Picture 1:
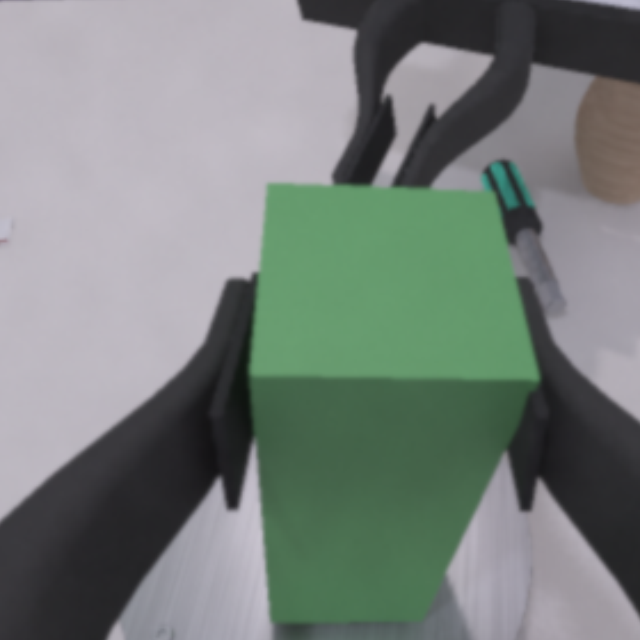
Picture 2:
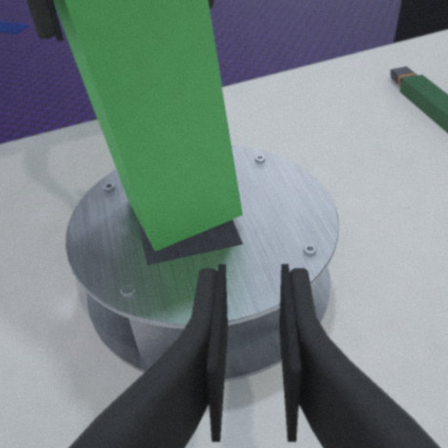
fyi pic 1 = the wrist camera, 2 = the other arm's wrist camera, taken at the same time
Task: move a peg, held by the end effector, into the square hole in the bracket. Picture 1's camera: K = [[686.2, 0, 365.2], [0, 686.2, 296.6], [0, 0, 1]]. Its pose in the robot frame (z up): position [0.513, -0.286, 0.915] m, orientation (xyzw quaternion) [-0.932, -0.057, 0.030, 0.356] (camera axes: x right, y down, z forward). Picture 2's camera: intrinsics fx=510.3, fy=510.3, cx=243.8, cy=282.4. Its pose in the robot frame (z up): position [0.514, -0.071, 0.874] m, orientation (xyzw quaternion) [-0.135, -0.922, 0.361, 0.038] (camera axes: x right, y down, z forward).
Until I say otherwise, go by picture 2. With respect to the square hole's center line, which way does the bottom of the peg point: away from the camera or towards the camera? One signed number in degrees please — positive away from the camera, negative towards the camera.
0.4
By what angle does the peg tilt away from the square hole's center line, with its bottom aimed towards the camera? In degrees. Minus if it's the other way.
-0.4
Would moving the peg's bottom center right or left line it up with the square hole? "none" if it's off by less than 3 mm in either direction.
none
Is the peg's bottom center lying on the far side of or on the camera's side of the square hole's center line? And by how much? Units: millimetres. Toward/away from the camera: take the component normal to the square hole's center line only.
6.5 mm to the far side
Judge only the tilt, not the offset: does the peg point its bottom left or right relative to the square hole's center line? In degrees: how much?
5.6° right
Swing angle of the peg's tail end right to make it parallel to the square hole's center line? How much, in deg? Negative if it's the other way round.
5.6
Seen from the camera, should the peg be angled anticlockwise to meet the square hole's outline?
No
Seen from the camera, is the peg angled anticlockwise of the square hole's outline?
Yes
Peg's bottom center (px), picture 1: [345, 546]
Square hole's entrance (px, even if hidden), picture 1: [351, 525]
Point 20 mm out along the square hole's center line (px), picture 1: [349, 488]
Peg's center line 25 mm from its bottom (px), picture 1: [352, 501]
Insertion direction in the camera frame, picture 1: [0.02, 0.67, 0.75]
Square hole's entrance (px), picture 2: [186, 223]
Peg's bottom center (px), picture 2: [183, 206]
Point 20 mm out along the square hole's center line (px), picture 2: [179, 179]
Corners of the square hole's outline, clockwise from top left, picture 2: [133, 204], [219, 188], [243, 244], [147, 265]
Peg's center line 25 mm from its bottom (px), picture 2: [167, 149]
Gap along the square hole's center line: 3.1 mm
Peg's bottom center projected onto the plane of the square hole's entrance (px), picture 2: [183, 212]
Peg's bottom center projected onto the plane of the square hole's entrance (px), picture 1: [346, 551]
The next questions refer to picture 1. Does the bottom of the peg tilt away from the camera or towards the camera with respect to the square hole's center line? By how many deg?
1.4° away
